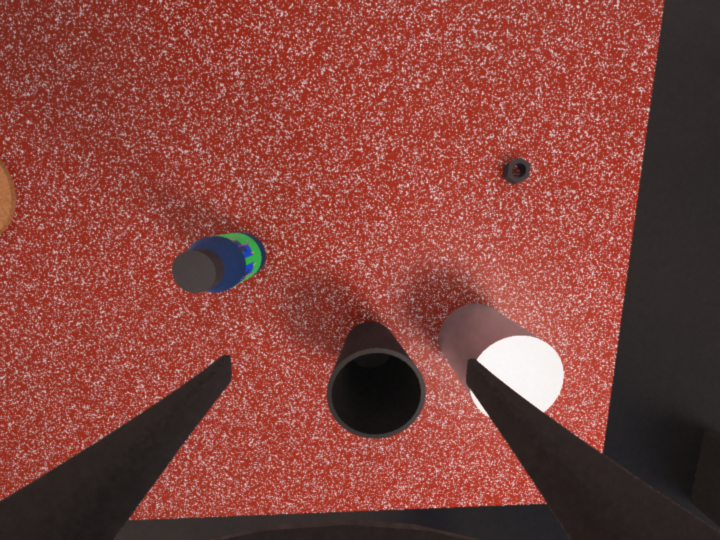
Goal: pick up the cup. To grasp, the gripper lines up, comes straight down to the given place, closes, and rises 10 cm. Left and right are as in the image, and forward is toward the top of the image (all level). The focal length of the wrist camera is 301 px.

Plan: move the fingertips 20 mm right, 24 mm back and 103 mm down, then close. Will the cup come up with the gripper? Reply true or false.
false

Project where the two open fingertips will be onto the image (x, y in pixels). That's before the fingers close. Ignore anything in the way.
[311, 330] and [442, 332]

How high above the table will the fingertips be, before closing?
56 mm

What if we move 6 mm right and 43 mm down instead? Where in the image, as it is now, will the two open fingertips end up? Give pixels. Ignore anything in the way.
[271, 330] and [449, 333]

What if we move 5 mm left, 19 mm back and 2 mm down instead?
[225, 403] and [452, 406]
